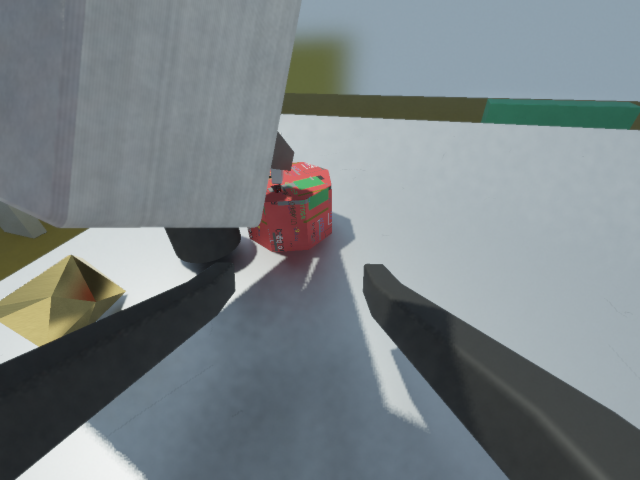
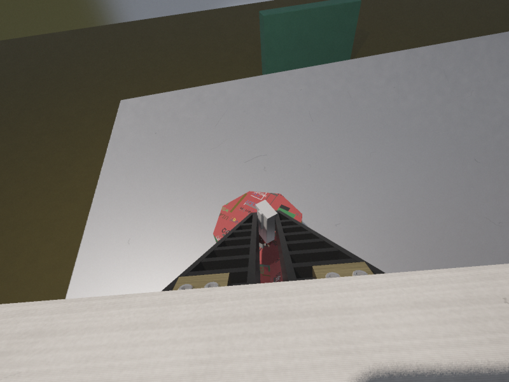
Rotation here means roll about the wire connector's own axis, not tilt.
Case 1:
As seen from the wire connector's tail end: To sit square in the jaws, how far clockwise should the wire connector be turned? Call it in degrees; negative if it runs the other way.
29.7
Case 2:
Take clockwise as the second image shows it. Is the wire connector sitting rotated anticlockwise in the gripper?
Yes
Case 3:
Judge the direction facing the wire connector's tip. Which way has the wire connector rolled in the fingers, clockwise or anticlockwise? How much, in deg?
Clockwise, 29.7°
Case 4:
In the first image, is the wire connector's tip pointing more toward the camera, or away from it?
Away
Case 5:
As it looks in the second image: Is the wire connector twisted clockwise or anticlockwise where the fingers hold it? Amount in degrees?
Anticlockwise, 29.7°
